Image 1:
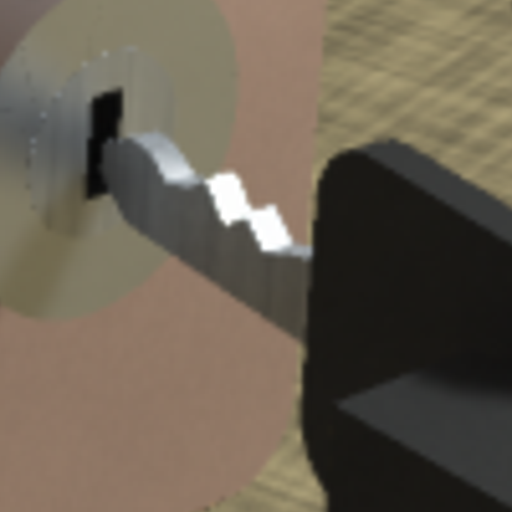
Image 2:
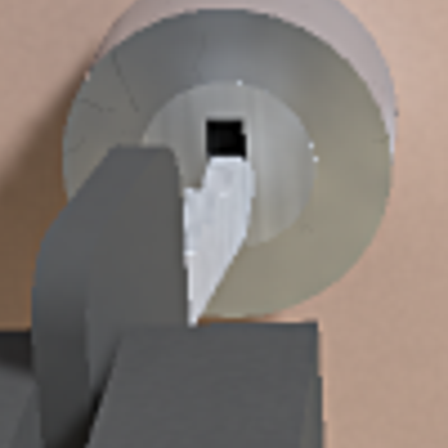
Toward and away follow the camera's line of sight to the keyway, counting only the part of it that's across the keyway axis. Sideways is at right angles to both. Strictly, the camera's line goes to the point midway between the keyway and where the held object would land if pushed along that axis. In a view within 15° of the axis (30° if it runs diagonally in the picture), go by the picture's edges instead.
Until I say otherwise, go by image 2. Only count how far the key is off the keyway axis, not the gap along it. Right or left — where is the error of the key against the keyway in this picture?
Right
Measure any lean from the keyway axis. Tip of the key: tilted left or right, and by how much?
Right by 7°
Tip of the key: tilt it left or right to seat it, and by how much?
Left by 7°
